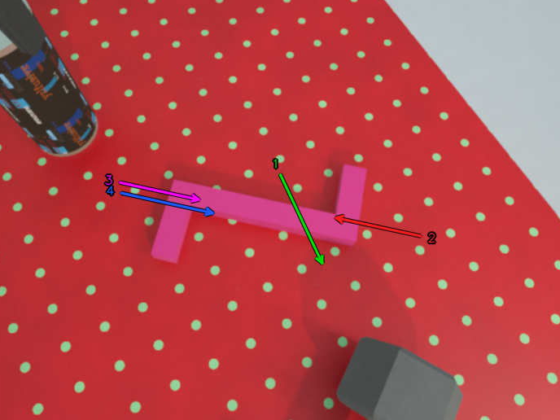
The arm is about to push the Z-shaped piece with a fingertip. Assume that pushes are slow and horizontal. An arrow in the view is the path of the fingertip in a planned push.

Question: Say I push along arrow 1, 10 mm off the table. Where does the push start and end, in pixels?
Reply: From (280, 174) to (322, 263)

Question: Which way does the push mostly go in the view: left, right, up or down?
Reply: down

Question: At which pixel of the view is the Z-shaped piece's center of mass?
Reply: (262, 212)

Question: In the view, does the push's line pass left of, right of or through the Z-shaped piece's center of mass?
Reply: Right of it

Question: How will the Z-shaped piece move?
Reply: It slides, and turns clockwise by about 25° (seen from above).
